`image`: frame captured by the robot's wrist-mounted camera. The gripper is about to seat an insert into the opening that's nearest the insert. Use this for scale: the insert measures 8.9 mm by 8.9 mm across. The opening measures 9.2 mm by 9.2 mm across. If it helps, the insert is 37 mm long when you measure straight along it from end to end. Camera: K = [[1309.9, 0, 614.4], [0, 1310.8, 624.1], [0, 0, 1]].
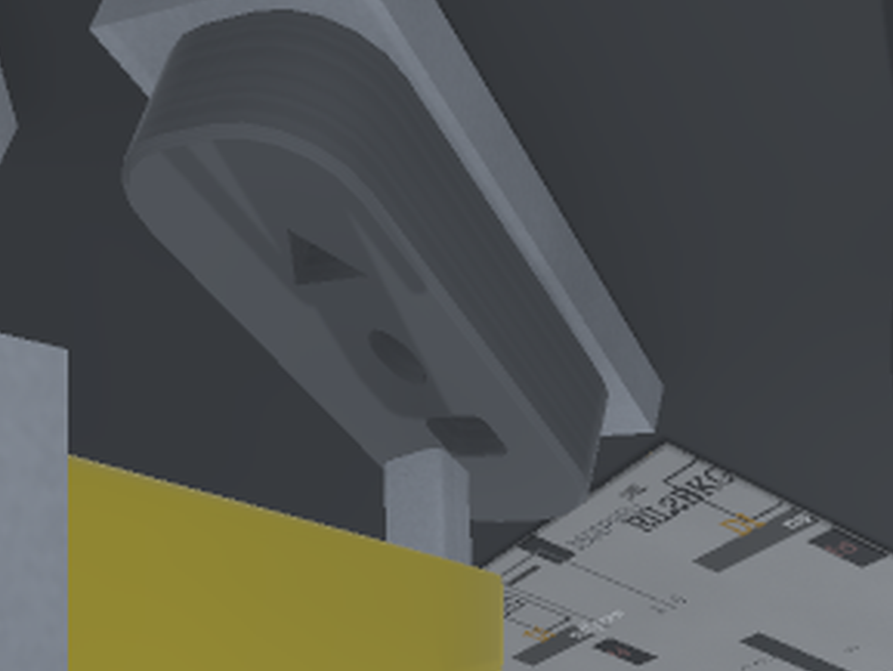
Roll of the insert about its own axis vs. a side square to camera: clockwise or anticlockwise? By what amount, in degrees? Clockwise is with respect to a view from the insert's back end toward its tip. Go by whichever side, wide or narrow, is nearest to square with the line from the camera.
29° anticlockwise
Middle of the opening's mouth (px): (465, 437)
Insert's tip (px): (426, 467)
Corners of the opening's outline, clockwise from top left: (419, 420), (479, 415), (510, 454), (451, 457)
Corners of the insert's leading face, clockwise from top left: (379, 461), (439, 444), (471, 473), (414, 489)
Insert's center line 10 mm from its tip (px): (428, 534)
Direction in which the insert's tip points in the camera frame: [-0.08, -0.92, 0.38]
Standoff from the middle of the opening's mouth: 5.5 mm
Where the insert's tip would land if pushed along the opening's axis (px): (436, 432)
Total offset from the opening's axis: 4.0 mm
